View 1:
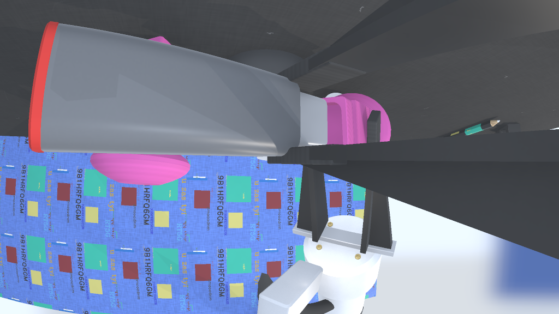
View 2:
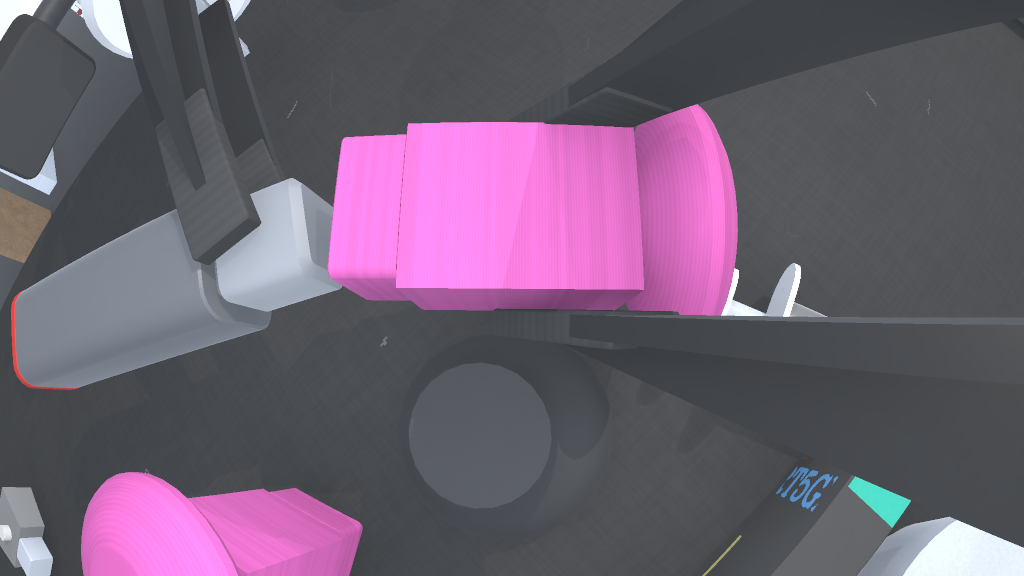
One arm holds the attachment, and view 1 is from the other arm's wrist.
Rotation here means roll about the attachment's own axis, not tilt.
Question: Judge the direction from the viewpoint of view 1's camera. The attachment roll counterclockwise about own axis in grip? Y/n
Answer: Yes
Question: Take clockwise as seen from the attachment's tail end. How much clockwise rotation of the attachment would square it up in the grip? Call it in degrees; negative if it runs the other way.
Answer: -9
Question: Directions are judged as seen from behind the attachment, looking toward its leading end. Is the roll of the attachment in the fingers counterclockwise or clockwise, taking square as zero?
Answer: Clockwise
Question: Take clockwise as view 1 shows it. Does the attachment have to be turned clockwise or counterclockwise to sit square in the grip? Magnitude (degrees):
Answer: Clockwise, 9°
